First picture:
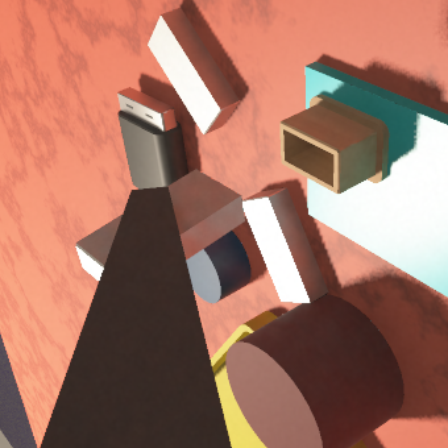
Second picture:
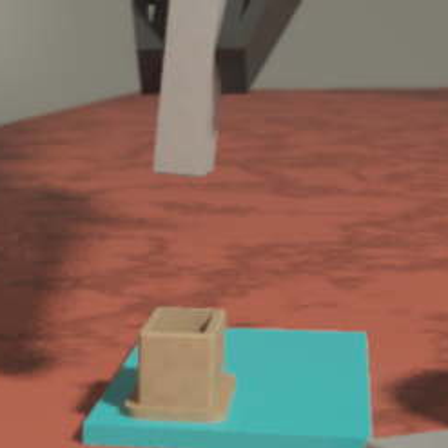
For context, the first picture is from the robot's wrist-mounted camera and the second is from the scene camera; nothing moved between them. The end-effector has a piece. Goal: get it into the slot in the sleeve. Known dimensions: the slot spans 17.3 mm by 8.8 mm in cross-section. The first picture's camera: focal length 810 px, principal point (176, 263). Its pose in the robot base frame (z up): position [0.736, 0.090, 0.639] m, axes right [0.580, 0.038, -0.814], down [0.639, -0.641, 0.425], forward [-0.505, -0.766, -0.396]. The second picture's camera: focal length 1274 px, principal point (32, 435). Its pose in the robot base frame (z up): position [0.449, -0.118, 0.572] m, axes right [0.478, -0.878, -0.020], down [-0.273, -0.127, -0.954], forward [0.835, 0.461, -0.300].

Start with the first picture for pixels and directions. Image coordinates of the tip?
(221, 193)

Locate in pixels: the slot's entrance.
(308, 157)

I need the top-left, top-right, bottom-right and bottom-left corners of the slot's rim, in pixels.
(283, 129), (333, 154), (333, 187), (284, 160)

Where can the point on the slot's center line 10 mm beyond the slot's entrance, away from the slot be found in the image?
(275, 173)

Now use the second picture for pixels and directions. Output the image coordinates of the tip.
(183, 173)

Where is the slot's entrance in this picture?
(183, 320)

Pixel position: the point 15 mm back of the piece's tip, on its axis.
(194, 74)

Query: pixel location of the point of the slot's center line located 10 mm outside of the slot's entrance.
(184, 260)

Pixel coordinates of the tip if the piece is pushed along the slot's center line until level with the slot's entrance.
(181, 323)

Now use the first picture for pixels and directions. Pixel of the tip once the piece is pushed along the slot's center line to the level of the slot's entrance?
(301, 154)

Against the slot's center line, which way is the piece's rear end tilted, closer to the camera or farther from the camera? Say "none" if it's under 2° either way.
none

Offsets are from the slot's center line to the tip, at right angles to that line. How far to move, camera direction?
2 mm toward the camera.

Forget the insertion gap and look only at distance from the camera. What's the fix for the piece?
Move it toward the camera.

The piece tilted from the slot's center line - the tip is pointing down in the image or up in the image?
up

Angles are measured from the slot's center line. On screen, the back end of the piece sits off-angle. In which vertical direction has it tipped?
Down
